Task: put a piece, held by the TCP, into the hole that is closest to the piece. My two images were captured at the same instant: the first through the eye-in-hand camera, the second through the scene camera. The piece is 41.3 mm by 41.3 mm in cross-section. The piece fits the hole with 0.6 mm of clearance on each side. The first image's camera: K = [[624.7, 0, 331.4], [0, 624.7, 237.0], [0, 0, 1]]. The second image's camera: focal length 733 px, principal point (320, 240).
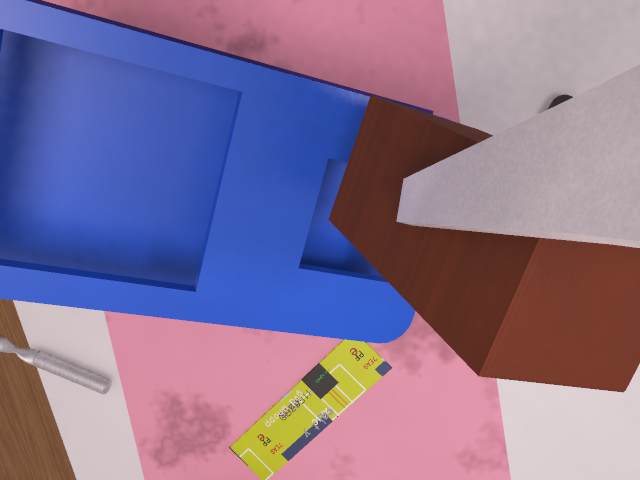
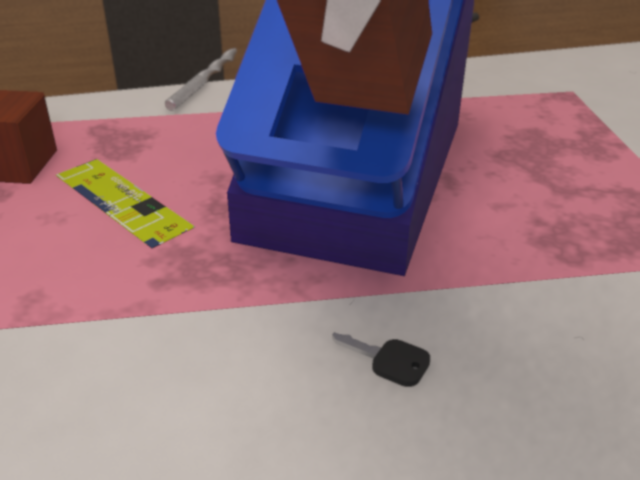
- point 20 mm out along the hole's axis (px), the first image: (385, 241)
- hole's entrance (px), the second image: (324, 105)

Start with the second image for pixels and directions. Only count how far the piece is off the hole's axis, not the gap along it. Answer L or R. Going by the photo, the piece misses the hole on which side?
R

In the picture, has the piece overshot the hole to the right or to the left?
It has overshot to the right.
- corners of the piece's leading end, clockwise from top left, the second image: (344, 28), (429, 37), (407, 113), (319, 101)
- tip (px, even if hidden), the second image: (374, 69)
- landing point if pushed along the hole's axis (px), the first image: (373, 157)

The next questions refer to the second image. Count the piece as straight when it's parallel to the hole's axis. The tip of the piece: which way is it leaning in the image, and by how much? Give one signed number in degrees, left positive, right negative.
-4°
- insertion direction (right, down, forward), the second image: [0.14, 0.43, 0.89]
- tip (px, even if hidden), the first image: (402, 172)
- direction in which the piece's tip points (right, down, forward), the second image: [0.21, 0.40, 0.89]
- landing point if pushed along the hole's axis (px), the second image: (378, 105)

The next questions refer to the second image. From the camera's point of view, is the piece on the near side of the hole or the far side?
The near side.

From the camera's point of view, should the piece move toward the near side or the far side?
Toward the far side.
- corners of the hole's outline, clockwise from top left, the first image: (328, 158), (430, 181), (398, 284), (298, 268)
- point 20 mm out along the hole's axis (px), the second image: (318, 78)
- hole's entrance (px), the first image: (365, 224)

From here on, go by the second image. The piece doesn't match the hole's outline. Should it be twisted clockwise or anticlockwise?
anticlockwise

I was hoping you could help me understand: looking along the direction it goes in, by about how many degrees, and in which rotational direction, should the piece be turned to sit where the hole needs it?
2° counterclockwise
